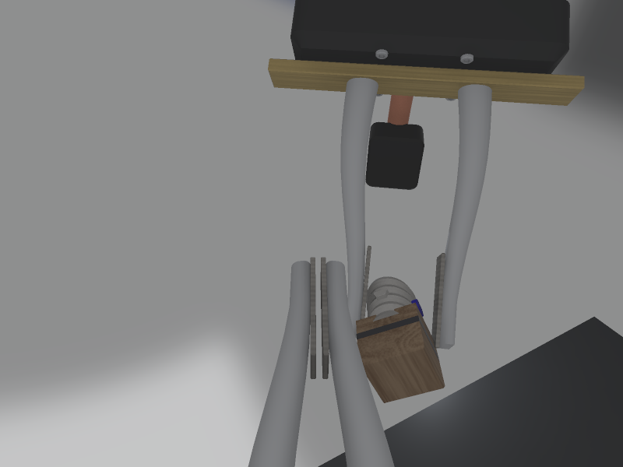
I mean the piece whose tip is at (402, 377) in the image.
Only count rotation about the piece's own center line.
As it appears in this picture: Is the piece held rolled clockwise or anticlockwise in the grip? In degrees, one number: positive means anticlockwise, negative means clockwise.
27
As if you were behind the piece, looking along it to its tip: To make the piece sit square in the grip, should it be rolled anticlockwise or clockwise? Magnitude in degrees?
27° anticlockwise
